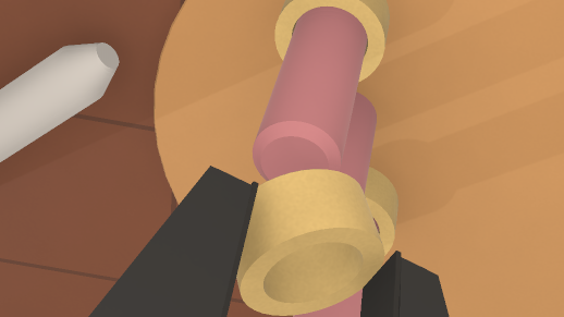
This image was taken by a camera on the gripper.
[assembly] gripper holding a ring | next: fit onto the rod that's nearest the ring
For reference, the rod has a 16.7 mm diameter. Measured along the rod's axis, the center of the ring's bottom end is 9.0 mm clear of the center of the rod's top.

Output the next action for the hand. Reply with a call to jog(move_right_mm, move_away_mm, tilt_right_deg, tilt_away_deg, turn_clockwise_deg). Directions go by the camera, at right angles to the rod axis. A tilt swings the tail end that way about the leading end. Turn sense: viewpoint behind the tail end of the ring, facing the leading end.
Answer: jog(-2.5, -3.6, -26, -10, 0)
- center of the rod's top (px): (294, 164)
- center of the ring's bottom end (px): (295, 214)
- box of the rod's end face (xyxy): [260, 136, 328, 191]
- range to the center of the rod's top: 17.6 cm
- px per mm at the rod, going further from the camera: 4.3
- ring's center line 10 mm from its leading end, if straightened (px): (285, 252)
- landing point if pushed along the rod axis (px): (304, 182)
